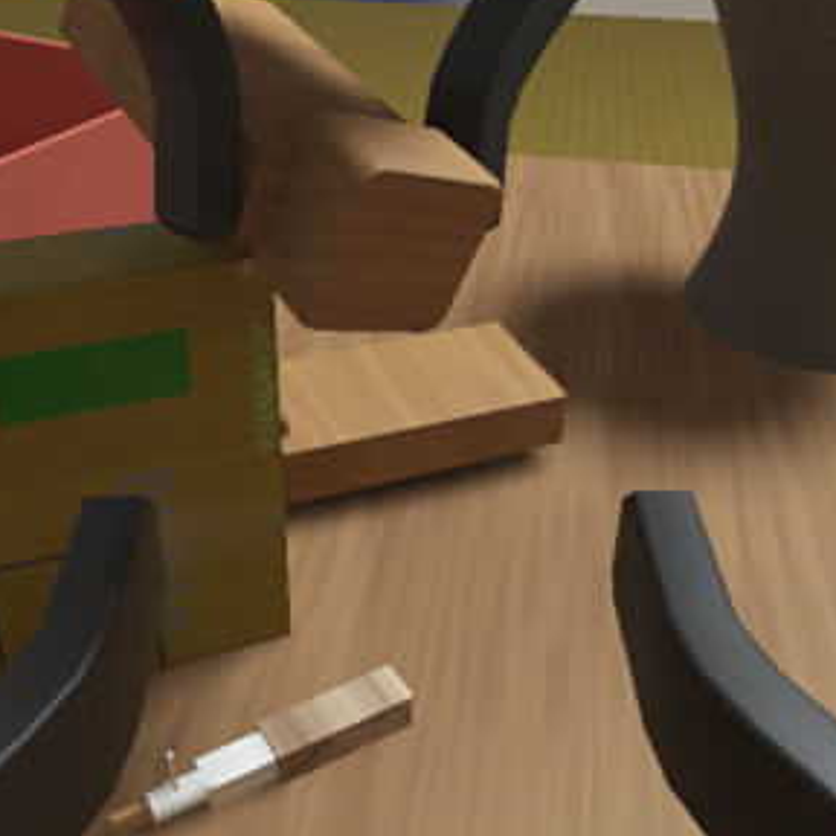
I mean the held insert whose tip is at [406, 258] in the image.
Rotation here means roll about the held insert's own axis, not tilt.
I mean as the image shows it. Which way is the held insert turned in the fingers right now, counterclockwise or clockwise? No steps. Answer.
clockwise
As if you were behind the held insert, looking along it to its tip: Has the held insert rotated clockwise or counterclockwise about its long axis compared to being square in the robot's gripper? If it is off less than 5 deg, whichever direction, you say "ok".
counterclockwise
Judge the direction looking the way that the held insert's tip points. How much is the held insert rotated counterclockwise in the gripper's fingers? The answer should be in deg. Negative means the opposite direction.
7
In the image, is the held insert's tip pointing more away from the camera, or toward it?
toward
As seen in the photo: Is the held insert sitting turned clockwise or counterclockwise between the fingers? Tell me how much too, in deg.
clockwise, 7 deg
